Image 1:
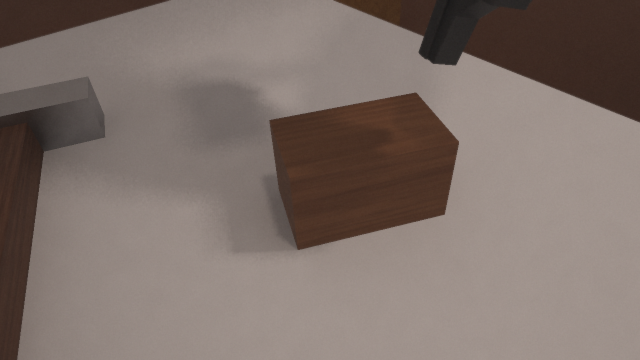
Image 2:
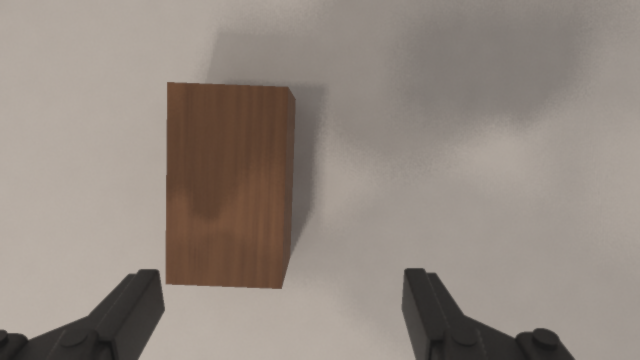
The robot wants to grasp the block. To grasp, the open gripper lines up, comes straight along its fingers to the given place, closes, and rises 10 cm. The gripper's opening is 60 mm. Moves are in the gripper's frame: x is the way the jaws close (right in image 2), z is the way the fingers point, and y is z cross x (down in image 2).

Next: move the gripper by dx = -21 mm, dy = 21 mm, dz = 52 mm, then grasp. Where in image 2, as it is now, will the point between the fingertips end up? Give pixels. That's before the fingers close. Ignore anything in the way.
(240, 258)

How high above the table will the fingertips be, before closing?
15 mm

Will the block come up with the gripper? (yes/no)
yes

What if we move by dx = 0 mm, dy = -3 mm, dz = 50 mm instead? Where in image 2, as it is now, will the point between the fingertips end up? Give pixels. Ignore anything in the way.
(294, 202)

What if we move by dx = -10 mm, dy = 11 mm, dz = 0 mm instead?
(246, 325)

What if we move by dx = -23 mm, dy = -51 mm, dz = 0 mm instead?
(164, 82)
